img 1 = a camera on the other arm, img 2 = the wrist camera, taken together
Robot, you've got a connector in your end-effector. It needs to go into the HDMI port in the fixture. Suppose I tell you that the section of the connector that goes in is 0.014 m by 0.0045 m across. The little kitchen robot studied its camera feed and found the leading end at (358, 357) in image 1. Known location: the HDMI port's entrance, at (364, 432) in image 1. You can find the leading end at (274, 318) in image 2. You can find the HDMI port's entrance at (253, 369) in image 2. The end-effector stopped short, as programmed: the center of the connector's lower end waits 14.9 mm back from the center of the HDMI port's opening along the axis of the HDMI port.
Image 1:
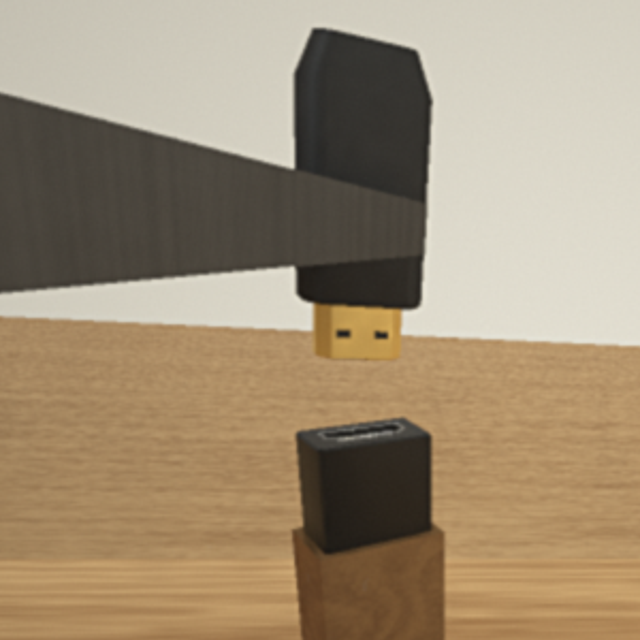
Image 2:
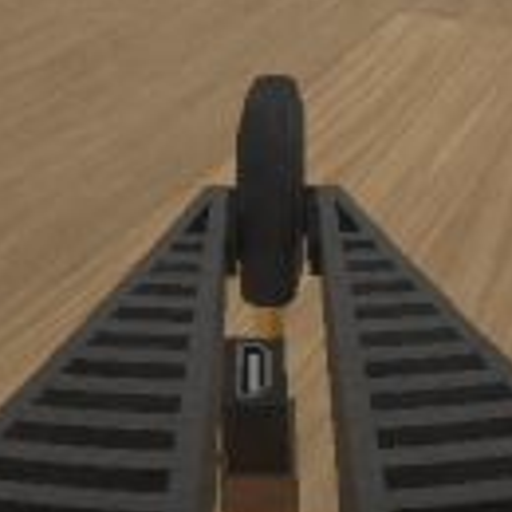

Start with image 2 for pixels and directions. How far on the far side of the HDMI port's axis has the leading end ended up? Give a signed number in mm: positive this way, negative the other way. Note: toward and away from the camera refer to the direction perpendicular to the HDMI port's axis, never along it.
-2.4
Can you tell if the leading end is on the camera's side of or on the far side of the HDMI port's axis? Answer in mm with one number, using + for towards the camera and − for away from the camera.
2.4
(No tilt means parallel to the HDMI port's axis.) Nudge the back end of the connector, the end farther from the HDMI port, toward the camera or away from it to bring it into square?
Toward the camera
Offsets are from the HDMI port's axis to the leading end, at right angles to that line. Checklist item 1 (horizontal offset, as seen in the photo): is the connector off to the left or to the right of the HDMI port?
Right
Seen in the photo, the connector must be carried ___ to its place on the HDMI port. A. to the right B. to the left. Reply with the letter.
B
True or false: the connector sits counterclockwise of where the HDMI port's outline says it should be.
False.
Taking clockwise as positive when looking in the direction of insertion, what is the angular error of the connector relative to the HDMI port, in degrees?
9°
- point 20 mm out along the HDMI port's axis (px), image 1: (359, 321)
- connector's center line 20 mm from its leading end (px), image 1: (361, 232)
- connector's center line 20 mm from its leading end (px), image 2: (272, 228)
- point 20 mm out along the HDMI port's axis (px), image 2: (249, 291)
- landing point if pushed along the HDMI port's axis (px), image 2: (276, 376)
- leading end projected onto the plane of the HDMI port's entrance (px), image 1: (362, 440)
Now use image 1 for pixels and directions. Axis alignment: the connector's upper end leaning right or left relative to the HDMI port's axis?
right
